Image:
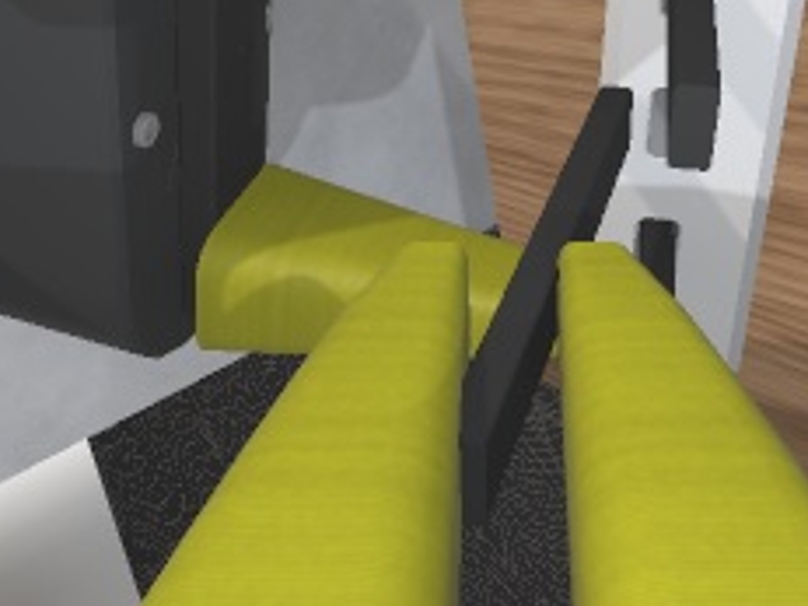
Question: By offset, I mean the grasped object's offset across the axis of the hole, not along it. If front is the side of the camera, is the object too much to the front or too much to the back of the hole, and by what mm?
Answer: Too much to the front, 1.4 mm.
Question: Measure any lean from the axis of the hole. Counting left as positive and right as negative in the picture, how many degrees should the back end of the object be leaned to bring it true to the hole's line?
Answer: -9°
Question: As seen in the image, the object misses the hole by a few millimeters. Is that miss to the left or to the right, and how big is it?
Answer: To the left, 6.9 mm
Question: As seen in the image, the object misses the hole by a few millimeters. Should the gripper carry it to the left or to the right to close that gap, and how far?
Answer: To the right, 6.9 mm
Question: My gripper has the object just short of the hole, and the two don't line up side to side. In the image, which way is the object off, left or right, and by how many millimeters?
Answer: Left, 6.9 mm
